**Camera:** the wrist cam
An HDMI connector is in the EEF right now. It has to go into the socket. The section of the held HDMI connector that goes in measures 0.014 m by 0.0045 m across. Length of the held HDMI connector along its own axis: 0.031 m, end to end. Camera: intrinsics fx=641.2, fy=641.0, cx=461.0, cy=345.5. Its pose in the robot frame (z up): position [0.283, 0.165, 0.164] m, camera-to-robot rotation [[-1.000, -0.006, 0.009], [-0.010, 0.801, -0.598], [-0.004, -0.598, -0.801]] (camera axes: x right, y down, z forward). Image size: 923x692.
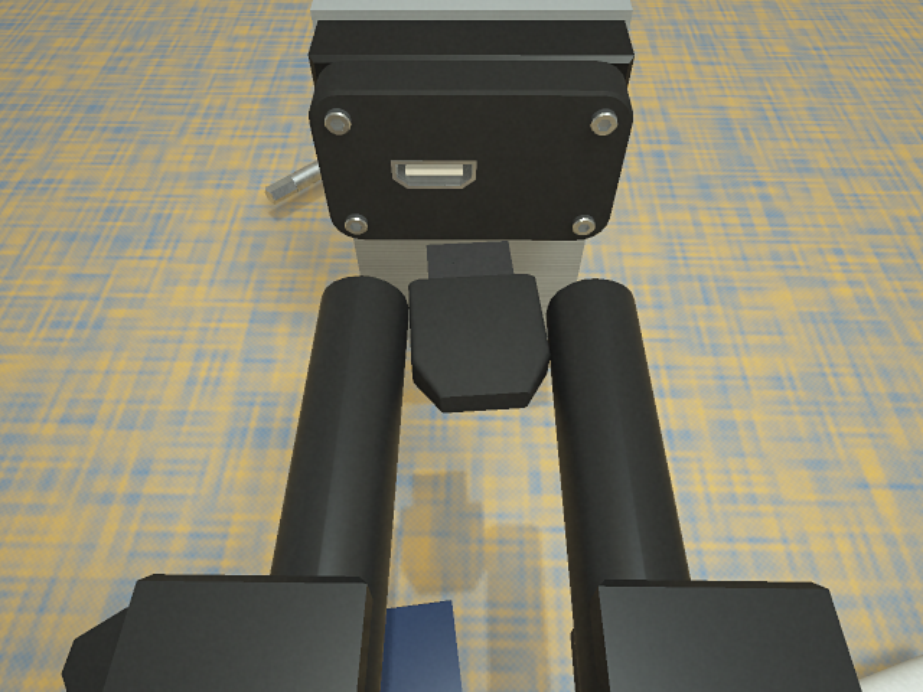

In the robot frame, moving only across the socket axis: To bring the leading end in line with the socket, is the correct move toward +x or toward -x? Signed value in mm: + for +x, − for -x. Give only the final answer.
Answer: 6.5

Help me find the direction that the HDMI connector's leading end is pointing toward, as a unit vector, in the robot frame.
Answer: [0.09, -1.00, 0.00]

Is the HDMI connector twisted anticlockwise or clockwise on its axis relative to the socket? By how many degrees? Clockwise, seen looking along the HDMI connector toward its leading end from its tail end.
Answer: 1 deg clockwise

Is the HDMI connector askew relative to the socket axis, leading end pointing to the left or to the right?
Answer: Left

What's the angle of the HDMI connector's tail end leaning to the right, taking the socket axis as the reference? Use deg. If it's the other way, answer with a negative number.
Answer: 5

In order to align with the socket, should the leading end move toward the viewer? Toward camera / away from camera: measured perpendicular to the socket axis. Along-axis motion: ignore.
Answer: No

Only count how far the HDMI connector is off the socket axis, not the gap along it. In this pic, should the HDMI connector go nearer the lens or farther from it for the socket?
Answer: Farther
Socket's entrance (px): (434, 174)
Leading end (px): (467, 251)
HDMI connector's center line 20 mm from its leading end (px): (477, 342)
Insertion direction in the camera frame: [0.01, -0.80, 0.60]
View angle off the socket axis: 38 deg
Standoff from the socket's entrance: 21.2 mm
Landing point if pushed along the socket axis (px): (467, 173)
